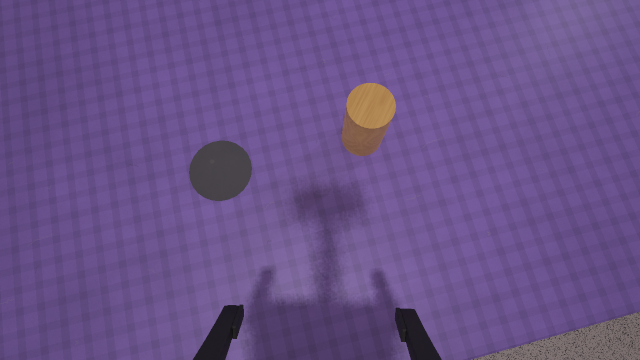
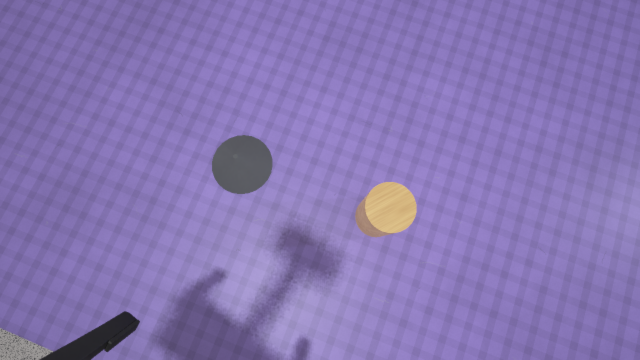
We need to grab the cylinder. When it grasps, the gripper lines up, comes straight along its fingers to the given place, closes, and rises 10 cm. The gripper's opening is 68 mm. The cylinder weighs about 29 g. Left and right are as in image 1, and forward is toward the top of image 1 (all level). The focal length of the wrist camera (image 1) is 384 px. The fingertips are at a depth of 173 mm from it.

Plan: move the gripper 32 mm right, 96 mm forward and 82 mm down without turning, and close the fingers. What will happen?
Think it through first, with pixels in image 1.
Open fingertips: (316, 157) and (411, 159)
Their height above the table: 26 mm
Way in: clear.
Between the pads: nothing. They close 9 mm to the side of it.
Answer: The fingers miss it, and close on air.

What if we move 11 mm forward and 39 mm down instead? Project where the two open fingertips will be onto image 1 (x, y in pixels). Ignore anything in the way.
(258, 281) and (380, 284)

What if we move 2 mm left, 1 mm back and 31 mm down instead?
(251, 305) and (380, 308)
